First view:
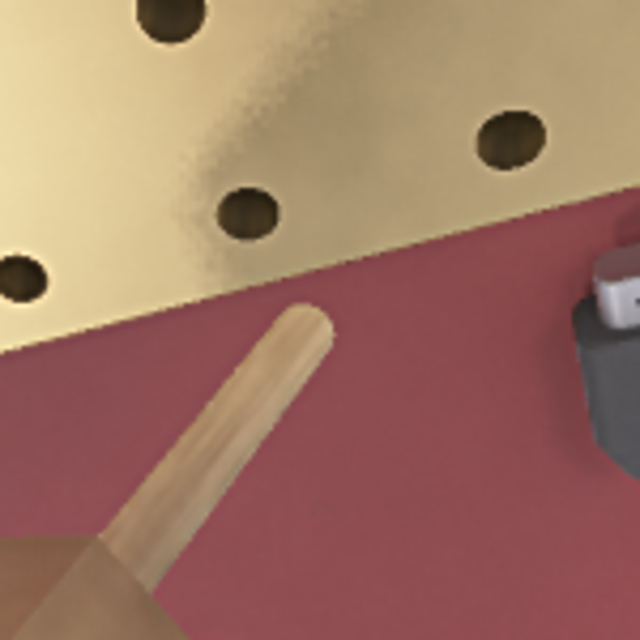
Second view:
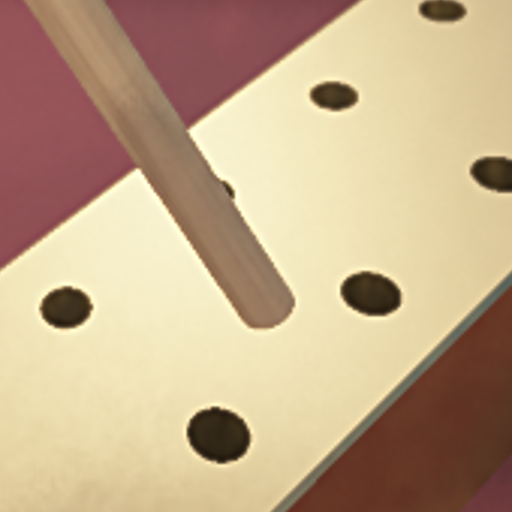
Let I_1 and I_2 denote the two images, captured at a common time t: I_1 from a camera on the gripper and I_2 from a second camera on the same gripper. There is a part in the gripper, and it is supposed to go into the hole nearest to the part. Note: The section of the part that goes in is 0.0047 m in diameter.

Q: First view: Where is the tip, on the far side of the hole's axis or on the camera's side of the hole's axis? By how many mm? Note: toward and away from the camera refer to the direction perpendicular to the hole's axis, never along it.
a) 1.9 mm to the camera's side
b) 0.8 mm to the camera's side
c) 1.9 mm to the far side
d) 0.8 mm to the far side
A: d

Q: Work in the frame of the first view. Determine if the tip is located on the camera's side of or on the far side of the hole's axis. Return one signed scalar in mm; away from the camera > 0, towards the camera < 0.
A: 0.8

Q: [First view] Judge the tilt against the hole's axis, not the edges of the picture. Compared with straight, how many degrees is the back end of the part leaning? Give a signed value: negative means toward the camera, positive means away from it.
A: -14°

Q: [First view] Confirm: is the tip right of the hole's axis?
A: yes

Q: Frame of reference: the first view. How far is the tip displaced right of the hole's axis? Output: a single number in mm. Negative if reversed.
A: 5.2

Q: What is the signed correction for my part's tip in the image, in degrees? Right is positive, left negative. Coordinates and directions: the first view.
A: -18°
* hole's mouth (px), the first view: (248, 214)
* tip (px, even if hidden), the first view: (306, 329)
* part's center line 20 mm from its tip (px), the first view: (217, 445)
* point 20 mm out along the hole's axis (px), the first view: (238, 365)
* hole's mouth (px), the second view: (218, 434)
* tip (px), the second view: (269, 310)
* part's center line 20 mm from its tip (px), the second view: (153, 135)
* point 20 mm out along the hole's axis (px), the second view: (202, 282)
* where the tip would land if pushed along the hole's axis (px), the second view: (275, 419)
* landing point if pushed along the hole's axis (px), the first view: (309, 222)
